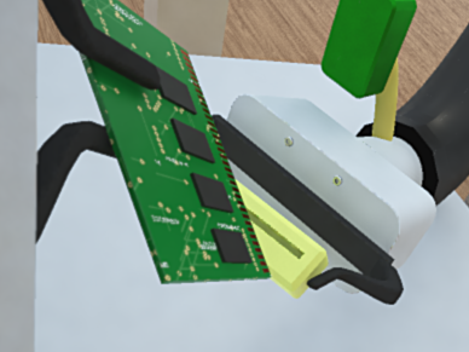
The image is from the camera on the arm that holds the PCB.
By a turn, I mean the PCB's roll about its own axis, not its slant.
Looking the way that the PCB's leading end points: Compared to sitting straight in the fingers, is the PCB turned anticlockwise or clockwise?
Anticlockwise

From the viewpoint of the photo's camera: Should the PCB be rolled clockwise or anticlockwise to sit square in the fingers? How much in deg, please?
Clockwise, 23°

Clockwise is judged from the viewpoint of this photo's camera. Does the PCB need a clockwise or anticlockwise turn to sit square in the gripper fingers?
Clockwise

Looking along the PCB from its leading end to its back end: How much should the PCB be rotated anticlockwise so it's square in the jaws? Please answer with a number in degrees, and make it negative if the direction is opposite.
23
